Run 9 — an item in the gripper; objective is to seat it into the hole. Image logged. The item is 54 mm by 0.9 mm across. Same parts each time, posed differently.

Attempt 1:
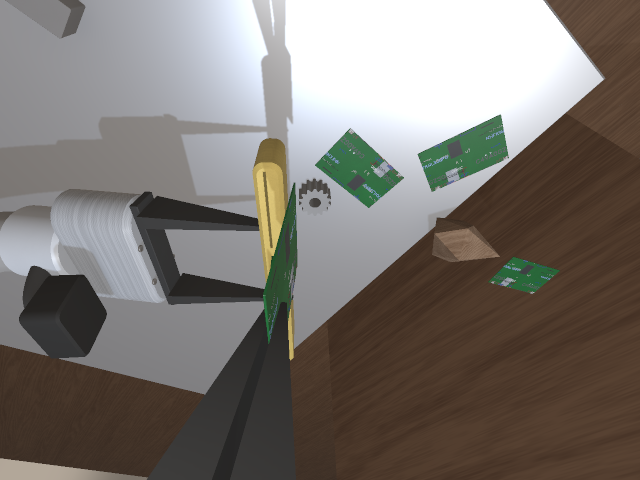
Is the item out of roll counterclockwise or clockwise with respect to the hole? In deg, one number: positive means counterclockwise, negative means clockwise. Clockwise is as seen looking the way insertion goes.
0
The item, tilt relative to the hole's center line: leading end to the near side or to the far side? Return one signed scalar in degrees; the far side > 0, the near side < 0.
4
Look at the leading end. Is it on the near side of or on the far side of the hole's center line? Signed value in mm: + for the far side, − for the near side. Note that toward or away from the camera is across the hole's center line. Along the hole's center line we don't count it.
-3
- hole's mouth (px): (268, 213)
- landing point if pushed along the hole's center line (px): (296, 211)

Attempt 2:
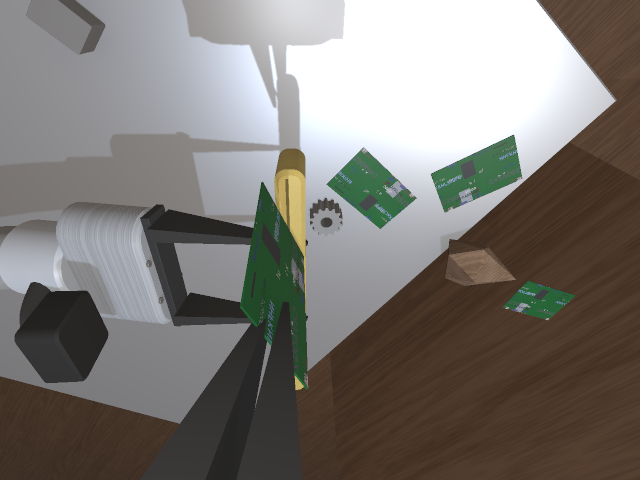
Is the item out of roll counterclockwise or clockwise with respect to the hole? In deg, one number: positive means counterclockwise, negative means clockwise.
23
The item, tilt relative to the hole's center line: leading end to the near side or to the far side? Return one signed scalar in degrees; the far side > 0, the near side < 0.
-3
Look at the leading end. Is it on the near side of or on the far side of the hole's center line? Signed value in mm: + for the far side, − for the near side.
-3
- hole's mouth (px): (288, 224)
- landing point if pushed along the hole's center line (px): (284, 219)

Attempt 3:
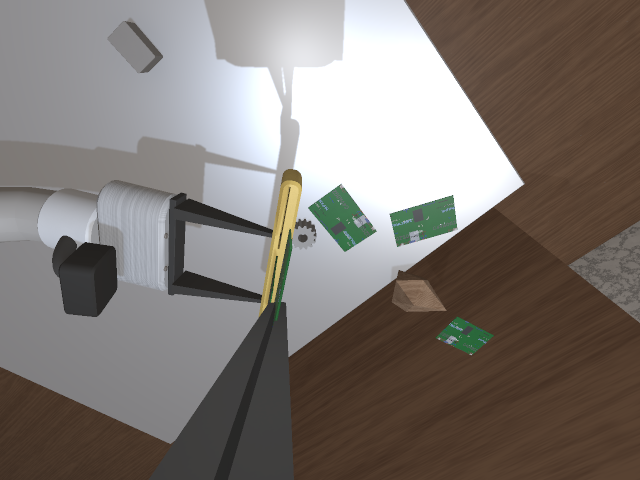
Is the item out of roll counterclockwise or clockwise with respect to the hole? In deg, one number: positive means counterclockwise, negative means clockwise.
-1
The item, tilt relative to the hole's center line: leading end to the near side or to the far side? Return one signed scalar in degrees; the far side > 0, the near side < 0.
20
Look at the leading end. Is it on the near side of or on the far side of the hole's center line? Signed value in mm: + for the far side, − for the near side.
2
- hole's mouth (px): (283, 219)
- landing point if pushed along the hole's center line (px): (286, 221)

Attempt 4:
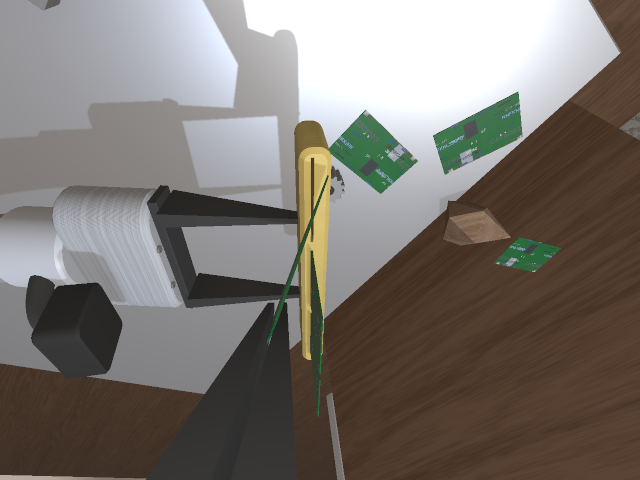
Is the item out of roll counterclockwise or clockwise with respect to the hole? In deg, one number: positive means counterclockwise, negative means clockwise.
-16
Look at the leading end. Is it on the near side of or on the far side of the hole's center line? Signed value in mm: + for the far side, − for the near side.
4
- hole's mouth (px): (312, 204)
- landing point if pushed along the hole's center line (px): (312, 210)

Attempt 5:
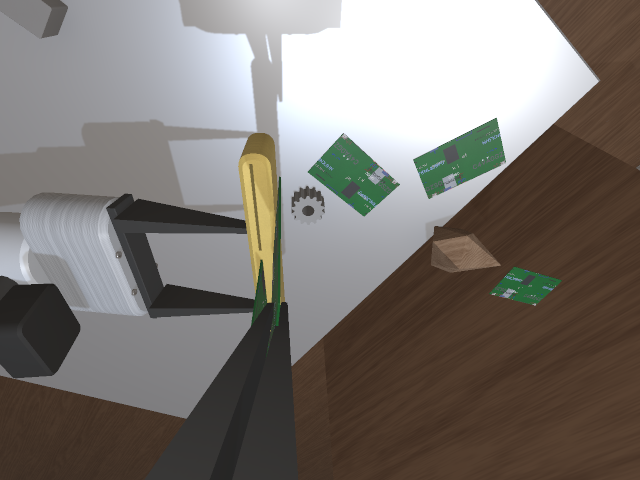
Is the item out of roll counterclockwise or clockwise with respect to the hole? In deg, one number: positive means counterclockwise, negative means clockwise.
-7
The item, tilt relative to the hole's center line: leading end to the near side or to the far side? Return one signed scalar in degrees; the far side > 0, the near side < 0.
-3
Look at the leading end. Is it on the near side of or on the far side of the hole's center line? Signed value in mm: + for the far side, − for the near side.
2
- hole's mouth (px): (255, 211)
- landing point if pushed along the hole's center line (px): (276, 217)

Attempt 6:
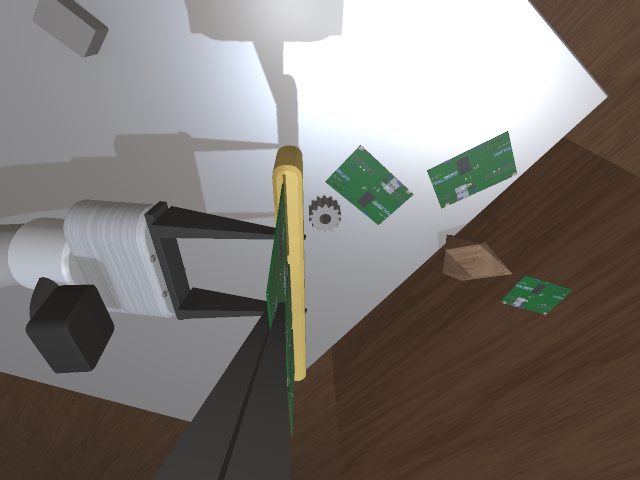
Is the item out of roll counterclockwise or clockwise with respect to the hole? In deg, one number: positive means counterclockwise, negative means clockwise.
0
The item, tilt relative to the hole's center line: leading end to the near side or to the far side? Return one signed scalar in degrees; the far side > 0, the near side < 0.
0
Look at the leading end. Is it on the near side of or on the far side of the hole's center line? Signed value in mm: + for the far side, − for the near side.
0
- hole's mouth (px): (286, 218)
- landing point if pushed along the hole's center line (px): (286, 218)

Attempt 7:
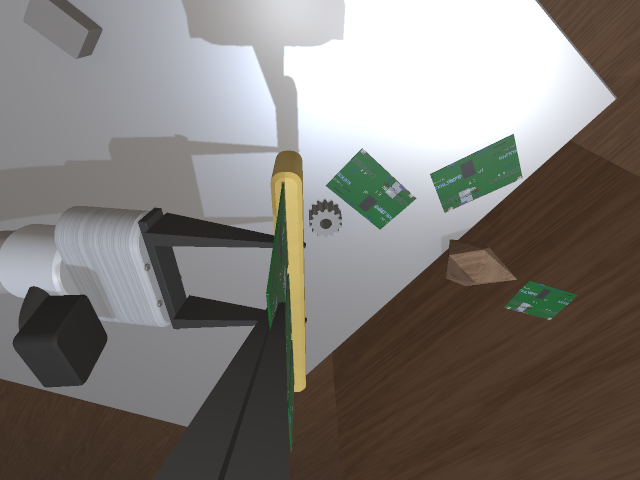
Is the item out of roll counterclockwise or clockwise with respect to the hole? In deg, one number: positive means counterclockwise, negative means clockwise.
0
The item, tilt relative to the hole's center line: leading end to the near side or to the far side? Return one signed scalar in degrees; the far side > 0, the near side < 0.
0
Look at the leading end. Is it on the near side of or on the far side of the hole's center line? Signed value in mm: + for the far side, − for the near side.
0
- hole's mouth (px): (285, 226)
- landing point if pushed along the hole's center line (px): (285, 227)

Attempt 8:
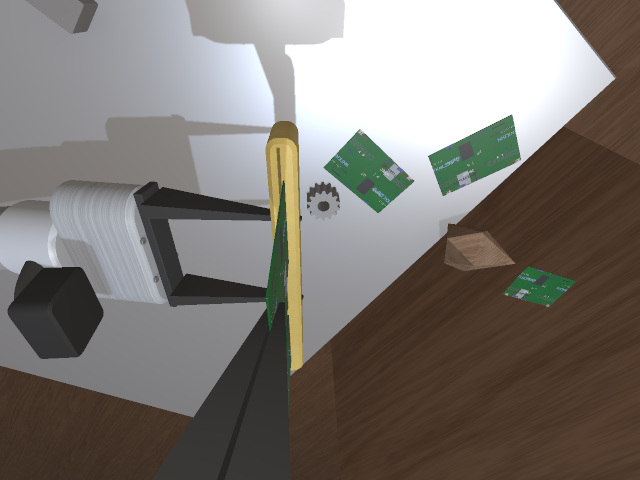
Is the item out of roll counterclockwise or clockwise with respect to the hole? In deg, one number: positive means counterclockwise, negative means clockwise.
0
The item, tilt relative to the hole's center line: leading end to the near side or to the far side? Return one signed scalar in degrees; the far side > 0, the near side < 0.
-2
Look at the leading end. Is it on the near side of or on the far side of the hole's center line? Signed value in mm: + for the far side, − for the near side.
13
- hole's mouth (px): (280, 195)
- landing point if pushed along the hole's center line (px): (287, 216)
